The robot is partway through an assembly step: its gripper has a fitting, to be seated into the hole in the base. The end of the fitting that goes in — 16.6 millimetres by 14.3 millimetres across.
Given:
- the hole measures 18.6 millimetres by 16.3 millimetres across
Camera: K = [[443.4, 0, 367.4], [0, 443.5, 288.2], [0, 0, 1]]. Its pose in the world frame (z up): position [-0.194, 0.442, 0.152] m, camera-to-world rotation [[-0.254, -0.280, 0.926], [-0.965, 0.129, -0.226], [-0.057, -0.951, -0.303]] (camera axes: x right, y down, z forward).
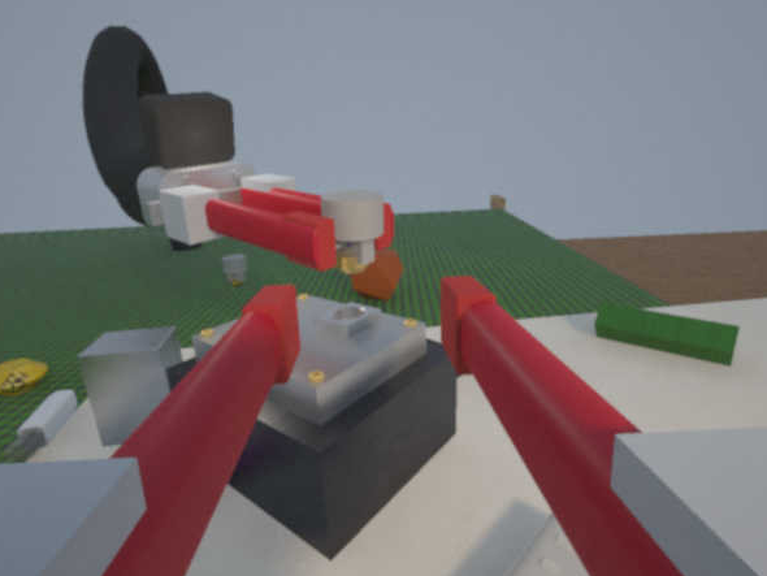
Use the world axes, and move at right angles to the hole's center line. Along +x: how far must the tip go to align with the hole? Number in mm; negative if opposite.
2.4
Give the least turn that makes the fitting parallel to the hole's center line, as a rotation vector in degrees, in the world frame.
[-1, 6, 0]
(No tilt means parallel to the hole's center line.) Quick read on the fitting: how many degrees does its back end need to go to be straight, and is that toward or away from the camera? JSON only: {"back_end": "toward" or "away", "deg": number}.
{"back_end": "away", "deg": 5}
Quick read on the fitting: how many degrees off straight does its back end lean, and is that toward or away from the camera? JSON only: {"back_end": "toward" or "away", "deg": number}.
{"back_end": "toward", "deg": 5}
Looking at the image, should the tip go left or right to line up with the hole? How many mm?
Left, 4.3 mm
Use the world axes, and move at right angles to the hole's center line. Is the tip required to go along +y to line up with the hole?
Yes
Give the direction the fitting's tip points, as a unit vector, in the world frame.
[0.10, 0.01, -1.00]
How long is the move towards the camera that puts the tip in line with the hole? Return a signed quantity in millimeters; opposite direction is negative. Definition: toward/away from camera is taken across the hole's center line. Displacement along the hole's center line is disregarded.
-1.6
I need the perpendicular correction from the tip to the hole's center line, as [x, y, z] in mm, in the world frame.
[2.4, 3.9, 0.0]
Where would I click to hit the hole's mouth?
(348, 312)
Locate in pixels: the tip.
(354, 270)
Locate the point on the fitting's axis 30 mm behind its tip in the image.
(352, 208)
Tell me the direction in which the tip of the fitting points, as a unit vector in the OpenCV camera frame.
[0.02, 0.92, 0.39]
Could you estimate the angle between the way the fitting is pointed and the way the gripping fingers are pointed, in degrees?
90 degrees
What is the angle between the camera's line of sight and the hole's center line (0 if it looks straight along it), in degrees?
69 degrees
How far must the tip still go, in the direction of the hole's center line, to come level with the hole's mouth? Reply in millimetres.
22.1 mm
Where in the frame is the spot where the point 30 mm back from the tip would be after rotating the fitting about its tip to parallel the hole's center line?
(350, 207)
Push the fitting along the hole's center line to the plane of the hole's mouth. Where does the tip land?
(357, 313)
